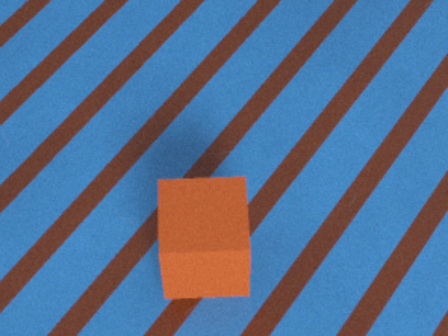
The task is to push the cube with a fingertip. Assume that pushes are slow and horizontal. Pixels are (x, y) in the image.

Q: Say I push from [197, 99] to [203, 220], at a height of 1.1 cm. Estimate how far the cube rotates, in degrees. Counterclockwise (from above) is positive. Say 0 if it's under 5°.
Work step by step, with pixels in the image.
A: In the image, it goes mostly down.
The center of mass is at [204, 238].
The push's line passes through the center of mass.
Pushing down, through the center of mass, slides it with almost no turn.
Answer: 0
